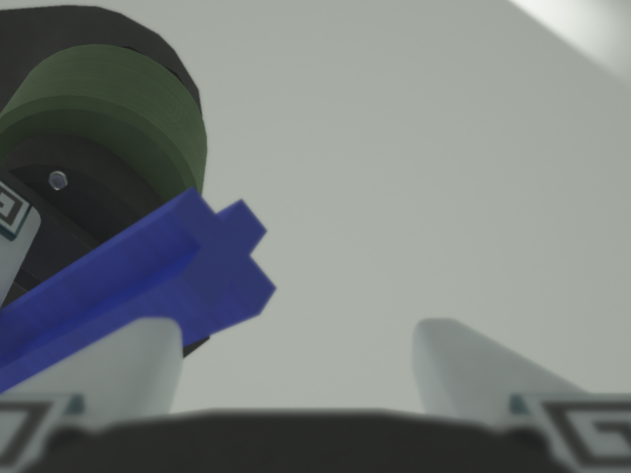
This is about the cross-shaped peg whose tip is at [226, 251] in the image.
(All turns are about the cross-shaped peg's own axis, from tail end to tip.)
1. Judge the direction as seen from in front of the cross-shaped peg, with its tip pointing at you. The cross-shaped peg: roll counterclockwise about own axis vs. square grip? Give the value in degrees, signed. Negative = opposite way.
-12.6
